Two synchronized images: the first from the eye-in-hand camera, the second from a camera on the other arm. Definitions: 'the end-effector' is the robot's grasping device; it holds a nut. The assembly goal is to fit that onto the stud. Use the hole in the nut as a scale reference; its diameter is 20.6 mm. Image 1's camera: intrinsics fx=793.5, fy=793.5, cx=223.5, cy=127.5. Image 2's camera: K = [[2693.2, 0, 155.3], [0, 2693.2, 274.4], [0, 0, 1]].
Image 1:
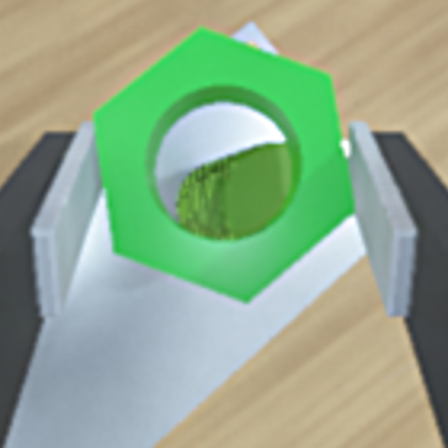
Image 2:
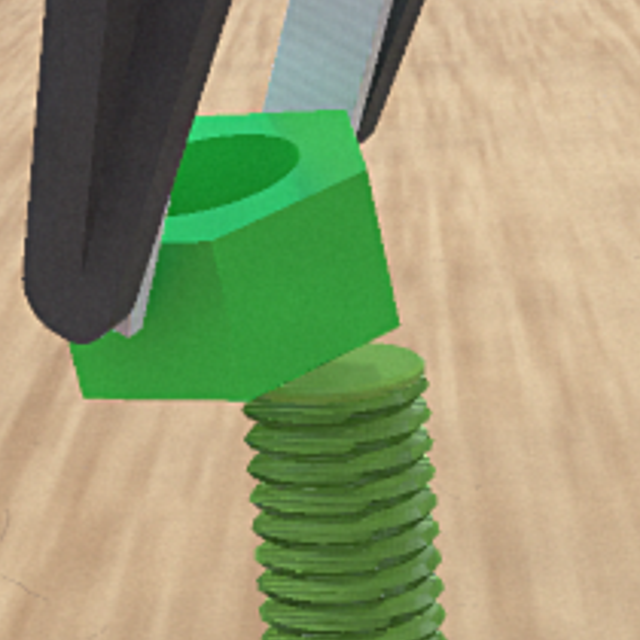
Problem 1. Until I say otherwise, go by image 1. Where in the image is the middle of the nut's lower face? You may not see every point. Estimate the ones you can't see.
(223, 171)

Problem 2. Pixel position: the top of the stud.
(279, 200)

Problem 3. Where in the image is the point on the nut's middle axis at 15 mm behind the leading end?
(223, 163)

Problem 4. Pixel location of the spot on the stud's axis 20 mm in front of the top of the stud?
(320, 196)

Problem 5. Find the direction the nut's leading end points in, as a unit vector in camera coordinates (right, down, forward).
[0.00, 0.12, 0.99]

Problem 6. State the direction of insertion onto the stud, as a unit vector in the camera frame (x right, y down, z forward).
[-0.21, 0.11, 0.97]

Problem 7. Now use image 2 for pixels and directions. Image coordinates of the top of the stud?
(332, 364)

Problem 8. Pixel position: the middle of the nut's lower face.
(234, 328)

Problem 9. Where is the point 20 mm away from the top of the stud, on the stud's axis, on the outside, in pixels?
(318, 176)

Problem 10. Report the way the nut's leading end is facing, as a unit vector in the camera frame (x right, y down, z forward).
[0.22, 0.90, 0.37]

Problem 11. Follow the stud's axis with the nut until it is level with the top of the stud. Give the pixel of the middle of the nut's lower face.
(239, 387)

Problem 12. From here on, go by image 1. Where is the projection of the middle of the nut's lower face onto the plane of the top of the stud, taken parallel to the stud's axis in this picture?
(215, 173)

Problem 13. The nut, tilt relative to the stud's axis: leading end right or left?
right

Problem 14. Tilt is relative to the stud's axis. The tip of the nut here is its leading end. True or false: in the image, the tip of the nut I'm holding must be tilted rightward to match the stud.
False

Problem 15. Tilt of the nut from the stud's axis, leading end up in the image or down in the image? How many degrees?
down, 0.3°

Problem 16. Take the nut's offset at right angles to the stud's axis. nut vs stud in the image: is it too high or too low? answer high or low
high

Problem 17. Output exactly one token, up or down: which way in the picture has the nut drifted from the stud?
up

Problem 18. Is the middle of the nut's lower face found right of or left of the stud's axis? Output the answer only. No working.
left

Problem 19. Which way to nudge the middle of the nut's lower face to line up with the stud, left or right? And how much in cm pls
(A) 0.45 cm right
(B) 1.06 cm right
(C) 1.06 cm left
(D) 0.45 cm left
B

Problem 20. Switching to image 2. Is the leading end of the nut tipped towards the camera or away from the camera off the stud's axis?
away

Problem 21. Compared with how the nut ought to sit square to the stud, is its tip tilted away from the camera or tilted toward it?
Away from the camera
